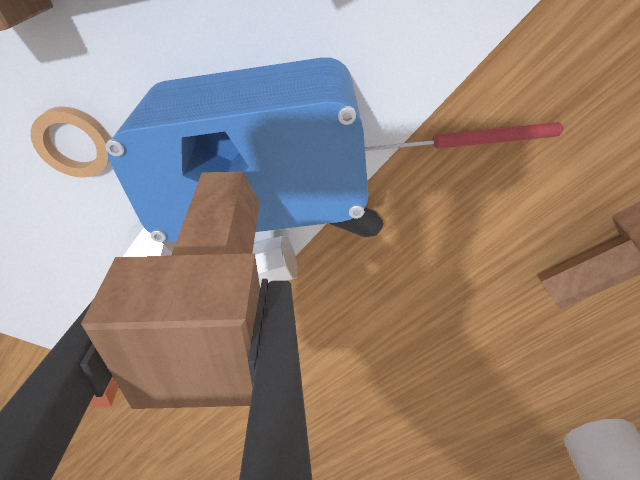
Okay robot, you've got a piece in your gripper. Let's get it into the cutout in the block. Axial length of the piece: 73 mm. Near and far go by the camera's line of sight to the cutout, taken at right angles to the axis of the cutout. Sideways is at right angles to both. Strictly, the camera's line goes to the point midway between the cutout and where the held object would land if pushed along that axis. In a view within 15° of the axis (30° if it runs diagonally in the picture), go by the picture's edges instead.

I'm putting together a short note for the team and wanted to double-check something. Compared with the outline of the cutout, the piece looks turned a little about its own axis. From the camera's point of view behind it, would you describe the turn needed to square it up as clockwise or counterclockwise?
Counterclockwise
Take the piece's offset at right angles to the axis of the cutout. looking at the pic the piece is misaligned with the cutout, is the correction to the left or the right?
to the left
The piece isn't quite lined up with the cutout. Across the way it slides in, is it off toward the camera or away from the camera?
away
